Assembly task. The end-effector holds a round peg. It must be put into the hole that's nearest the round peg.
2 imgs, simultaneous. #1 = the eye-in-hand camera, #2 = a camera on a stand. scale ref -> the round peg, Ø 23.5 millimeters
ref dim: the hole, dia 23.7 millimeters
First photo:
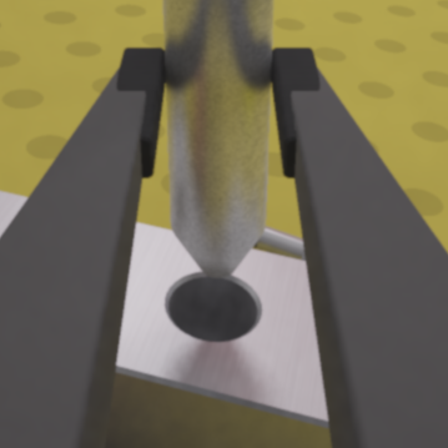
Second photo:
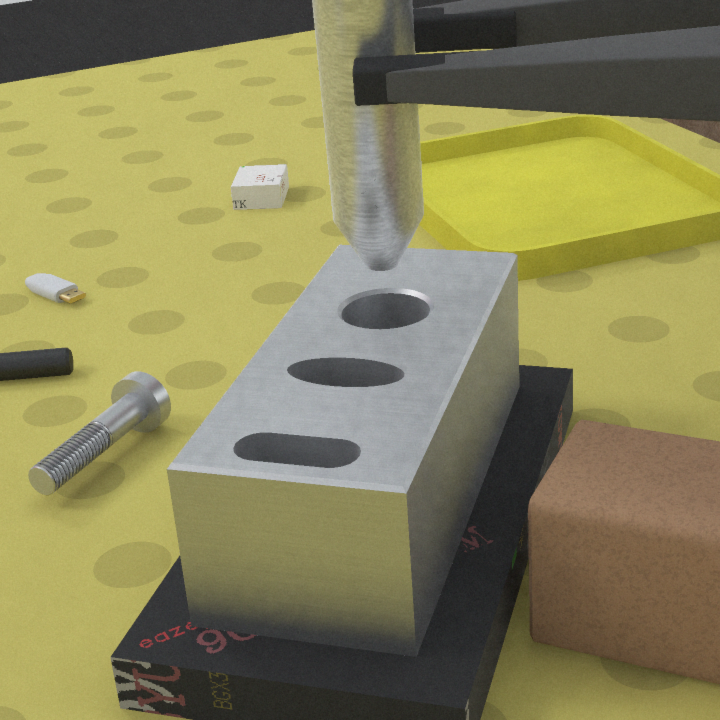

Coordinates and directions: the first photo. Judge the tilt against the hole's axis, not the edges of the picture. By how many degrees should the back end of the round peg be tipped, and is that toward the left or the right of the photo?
5°, toward the right.
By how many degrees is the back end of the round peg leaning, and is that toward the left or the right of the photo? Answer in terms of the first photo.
5°, toward the left.
